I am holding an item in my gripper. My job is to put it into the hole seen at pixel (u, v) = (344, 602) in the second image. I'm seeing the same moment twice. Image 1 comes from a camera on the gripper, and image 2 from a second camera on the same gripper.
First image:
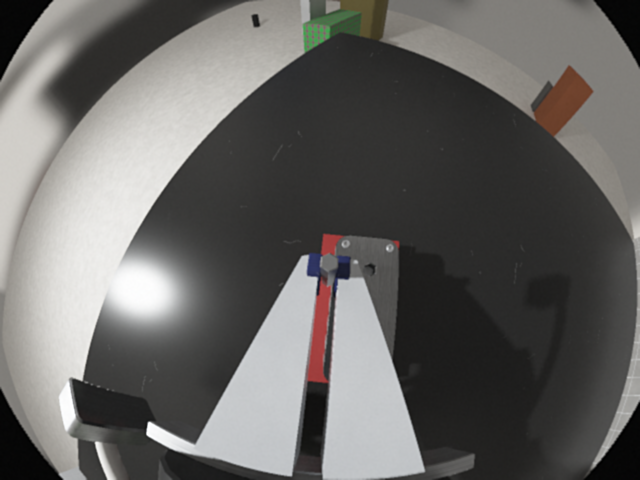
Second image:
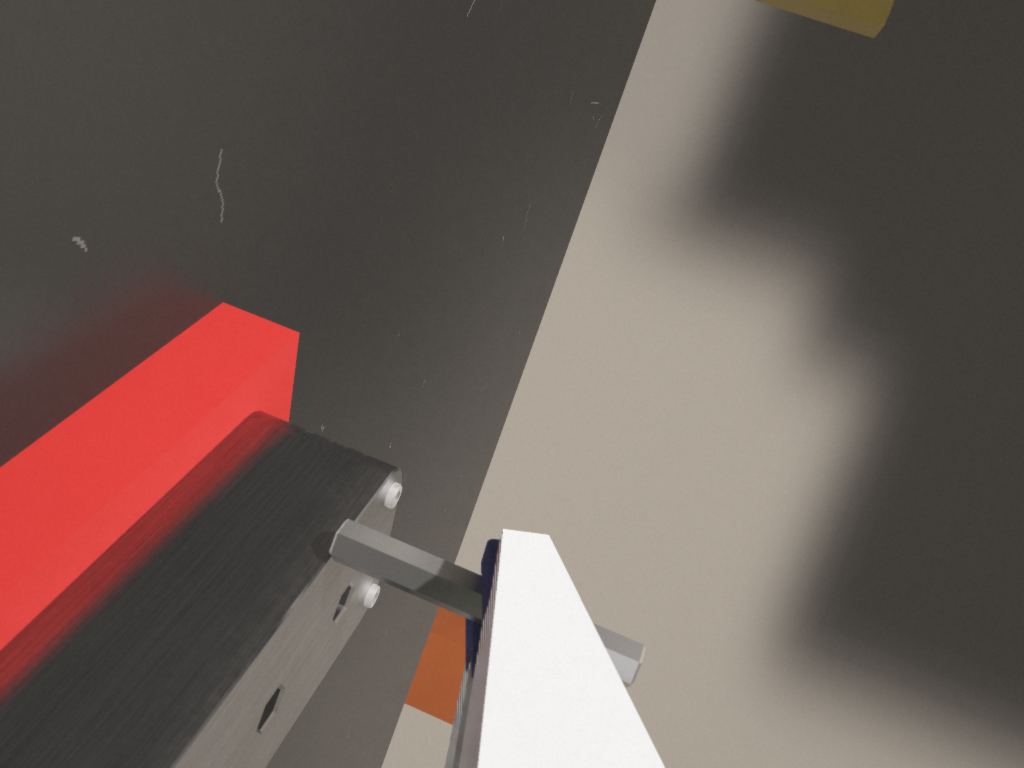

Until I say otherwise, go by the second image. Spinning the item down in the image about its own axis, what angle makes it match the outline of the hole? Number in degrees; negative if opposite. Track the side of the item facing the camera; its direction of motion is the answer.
-1

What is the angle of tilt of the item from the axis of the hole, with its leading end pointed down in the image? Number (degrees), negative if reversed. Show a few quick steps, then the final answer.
Leading end at (338, 538)
30 mm back along its center line: (533, 622)
If it were straight, that would be at (533, 622)
The difference has a component of 0.0 px down in the image
At about 7.42 px/mm, that's 0.0 / 7.42 = 0.0 mm
Its rear end leans asin(0.0 / 30) = 0° that way
So: 0

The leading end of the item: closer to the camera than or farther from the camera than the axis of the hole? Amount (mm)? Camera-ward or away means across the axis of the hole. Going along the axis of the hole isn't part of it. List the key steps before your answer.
The second image: leading end at (338, 538), hole at (344, 602)
The first image: leading end at (327, 280), hole at (370, 269)
Let g be the gap along the axis, d the offset away from the second image's camera, and s the offset downward in the second image
s ≈ -8.2 mm
In the second image it looks -4.5 mm out along the axis: 0.98 g + 0.21 d + 0.01 s = -4.5
In the first image it looks -20.0 mm out along the axis: 0.27 g + 0.96 d - 0.1 s = -20.0
Solving: g = 0.1 mm, d = -21.7 mm
So: 21.7 mm closer

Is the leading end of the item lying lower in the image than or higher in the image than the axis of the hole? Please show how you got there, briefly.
Leading end at (338, 538), hole at (344, 602)
Gap along the axis ≈ 0.1 mm
Pushed straight in, it lands at (337, 538)
Its miss has a component of 55.8 px up in the image
Scale that way ≈ 6.77 px/mm
Offset = 55.8 / 6.77 = 8.2 mm
So: higher
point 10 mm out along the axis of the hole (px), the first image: (374, 265)
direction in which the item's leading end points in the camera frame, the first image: [0.01, 0.33, 0.94]
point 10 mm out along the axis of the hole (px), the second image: (400, 626)
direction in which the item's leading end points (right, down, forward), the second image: [-0.92, -0.36, 0.14]
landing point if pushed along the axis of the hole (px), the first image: (327, 280)

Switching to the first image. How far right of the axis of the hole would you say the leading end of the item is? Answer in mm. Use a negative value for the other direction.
-22.5

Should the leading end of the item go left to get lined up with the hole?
no

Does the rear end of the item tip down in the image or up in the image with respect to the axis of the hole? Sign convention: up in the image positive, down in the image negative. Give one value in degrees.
0
